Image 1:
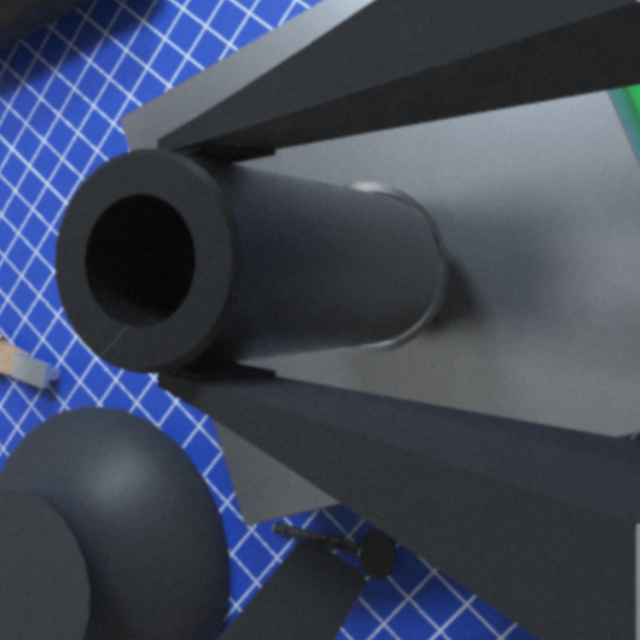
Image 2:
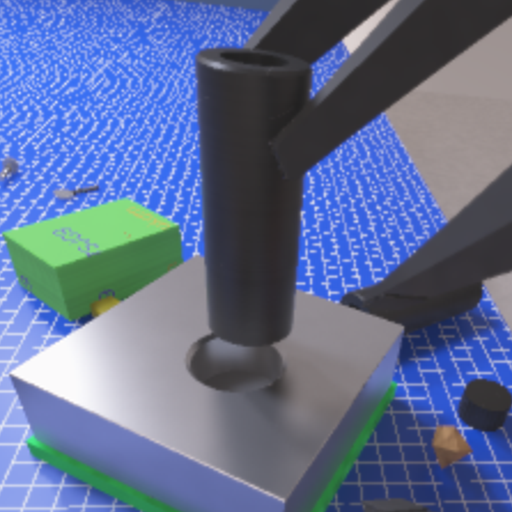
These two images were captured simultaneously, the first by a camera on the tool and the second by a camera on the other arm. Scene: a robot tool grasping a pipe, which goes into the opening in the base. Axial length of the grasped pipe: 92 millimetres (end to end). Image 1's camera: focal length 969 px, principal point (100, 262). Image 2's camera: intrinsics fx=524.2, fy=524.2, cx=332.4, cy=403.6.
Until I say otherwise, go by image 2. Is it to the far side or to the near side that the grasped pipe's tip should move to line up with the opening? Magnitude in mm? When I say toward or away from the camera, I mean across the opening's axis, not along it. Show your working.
Image 2: tip at (251, 321), opening at (237, 358)
Image 1: tip at (363, 268), opening at (361, 268)
Let g be the gap along the axis, d the offset away from image 2's camera, and s the offset to the right in image 2
s ≈ 5.7 mm
In image 2 it looks 15.0 mm out along the axis: 0.78 g + 0.62 d - 0.01 s = 15.0
In image 1 it looks -0.6 mm out along the axis: 0.39 g - 0.55 d - 0.74 s = -0.6
Solving: g = 15.7 mm, d = 4.5 mm
Answer: 4.5 mm to the near side
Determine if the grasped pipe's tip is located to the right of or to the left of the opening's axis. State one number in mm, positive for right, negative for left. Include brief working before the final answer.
Tip at (251, 321), opening at (237, 358)
Gap along the axis ≈ 15.7 mm
Pushed straight in, it lands at (251, 352)
Its miss has a component of 13.6 px right
Scale that way ≈ 2.38 px/mm
Offset = 13.6 / 2.38 = 5.7 mm
Answer: 5.7
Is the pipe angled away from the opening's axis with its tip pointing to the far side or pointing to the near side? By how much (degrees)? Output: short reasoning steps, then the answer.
Tip at (251, 321)
50 mm back along its center line: (252, 200)
If it were straight, that would be at (251, 201)
The difference has a component of 1.2 px to the far side
At about 1.17 px/mm, that's 1.2 / 1.17 = 1.0 mm
Its tail end leans asin(1.0 / 50) = 1° that way, so its tip points to the near side
Answer: 1° to the near side
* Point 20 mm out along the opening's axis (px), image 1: (326, 268)
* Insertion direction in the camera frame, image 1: [0.61, 0.01, 0.79]
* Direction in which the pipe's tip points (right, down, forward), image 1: [0.60, 0.02, 0.80]
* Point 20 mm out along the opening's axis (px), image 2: (236, 318)
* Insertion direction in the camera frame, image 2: [-0.11, 0.73, 0.68]
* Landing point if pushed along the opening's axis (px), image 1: (389, 268)
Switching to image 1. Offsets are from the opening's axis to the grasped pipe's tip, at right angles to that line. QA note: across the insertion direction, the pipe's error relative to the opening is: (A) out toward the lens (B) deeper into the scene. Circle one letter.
A
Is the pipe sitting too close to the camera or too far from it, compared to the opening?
Too close
